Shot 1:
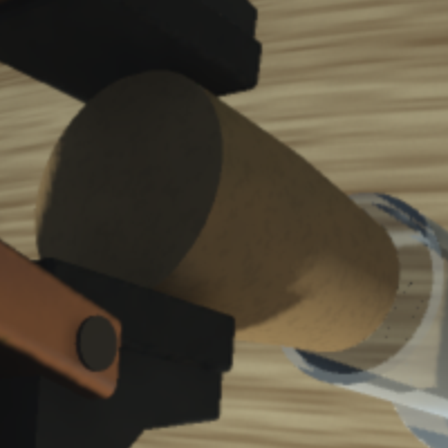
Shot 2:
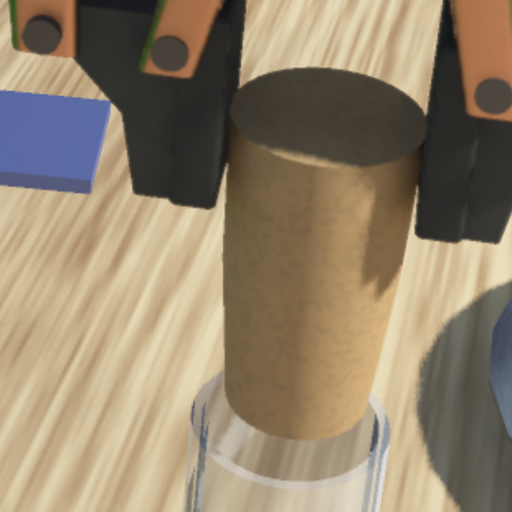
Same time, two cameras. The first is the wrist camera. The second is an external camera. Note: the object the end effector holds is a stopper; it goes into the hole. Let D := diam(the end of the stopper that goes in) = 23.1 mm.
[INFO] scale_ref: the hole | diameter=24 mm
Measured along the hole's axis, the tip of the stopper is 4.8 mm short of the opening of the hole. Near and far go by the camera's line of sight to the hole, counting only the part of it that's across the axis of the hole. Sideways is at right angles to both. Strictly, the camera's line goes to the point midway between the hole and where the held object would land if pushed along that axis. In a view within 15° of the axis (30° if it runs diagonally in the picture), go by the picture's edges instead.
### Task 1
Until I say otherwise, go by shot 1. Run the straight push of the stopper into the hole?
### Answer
Yes. It's lined up and straight, so push it straight in.
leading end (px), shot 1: (334, 281)
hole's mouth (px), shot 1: (352, 286)
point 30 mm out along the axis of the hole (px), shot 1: (224, 228)
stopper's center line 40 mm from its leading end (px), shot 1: (140, 193)
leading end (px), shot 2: (296, 393)
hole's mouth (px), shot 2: (290, 420)
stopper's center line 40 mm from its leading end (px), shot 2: (326, 135)
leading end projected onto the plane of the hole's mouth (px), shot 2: (292, 421)
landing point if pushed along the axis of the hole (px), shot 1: (352, 289)
